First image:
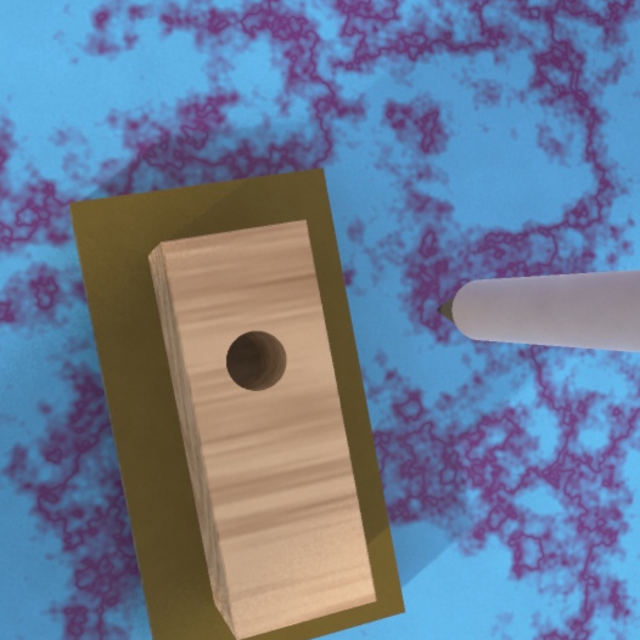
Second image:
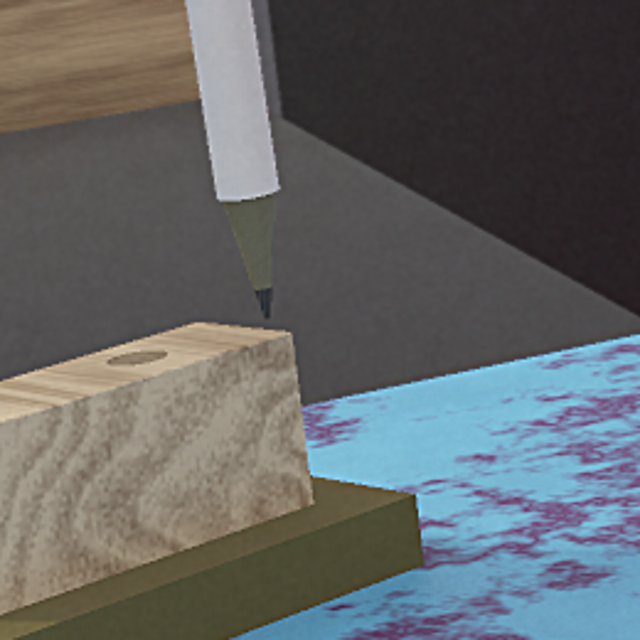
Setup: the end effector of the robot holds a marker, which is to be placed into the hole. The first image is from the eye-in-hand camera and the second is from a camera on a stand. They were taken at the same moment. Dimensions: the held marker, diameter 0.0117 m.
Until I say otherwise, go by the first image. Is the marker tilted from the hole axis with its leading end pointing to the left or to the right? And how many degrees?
Left, 1 deg
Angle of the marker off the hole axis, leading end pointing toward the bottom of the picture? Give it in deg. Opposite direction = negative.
-2
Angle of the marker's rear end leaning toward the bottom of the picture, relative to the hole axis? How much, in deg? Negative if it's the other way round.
+2
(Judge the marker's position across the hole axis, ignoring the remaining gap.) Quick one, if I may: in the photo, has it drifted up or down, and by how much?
Up, 10.9 mm
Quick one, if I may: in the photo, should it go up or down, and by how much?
Down, 10.9 mm
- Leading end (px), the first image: [439, 309]
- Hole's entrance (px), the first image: [256, 360]
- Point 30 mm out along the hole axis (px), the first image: [283, 362]
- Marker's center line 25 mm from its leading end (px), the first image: [481, 310]
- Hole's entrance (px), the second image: [137, 358]
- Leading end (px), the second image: [267, 318]
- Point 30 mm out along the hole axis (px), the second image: [116, 213]
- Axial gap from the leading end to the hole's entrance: 10.1 mm
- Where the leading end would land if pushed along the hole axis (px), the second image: [274, 369]
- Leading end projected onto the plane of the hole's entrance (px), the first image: [425, 311]
